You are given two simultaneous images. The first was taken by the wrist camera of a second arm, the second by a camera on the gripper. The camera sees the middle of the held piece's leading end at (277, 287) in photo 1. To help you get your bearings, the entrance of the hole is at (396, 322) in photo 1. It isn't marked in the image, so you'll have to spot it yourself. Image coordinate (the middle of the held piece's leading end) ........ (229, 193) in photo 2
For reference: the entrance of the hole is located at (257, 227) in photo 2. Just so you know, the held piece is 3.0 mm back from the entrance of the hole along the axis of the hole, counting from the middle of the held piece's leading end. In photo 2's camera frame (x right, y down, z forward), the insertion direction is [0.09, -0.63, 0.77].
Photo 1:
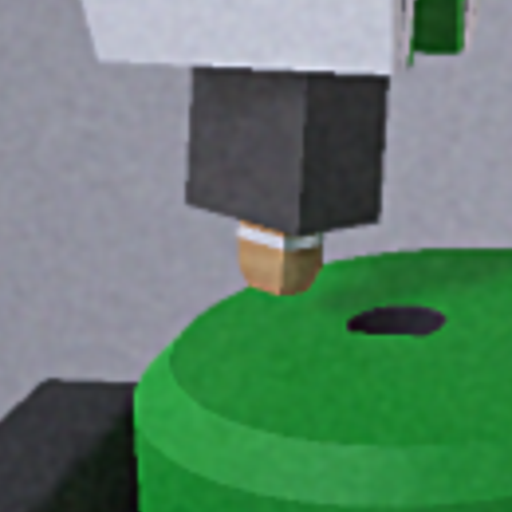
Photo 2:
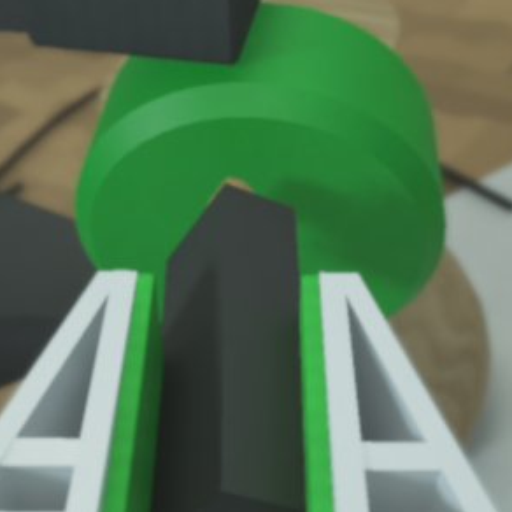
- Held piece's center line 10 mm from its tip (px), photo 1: (286, 133)
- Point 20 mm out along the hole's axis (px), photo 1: (387, 23)
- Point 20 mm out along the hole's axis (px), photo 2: (237, 407)
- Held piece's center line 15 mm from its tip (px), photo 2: (227, 336)
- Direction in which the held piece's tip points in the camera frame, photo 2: [-0.01, -0.68, 0.73]
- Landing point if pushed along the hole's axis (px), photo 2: (232, 171)
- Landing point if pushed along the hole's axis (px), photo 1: (279, 330)
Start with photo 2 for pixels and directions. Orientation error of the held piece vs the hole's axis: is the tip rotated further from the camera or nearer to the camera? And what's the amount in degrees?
Nearer, 3°
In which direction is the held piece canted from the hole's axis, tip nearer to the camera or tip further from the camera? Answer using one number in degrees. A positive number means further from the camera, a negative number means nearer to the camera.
-3
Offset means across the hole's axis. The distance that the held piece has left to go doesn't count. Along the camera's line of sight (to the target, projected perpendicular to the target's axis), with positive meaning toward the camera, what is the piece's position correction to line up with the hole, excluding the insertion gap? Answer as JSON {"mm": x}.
{"mm": -6.8}
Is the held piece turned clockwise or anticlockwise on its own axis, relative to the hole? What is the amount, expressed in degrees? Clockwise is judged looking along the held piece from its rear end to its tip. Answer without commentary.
Clockwise, 30°
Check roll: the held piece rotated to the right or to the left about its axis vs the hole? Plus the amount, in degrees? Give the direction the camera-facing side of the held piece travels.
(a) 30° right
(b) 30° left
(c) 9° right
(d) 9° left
a
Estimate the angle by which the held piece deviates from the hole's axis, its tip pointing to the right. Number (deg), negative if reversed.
-6
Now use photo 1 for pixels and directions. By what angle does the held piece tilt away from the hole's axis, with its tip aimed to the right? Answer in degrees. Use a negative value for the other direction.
-5
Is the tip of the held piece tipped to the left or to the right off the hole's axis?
Left
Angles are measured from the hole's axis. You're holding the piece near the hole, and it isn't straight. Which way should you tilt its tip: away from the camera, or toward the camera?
away
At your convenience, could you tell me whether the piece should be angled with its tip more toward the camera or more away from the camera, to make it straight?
Away
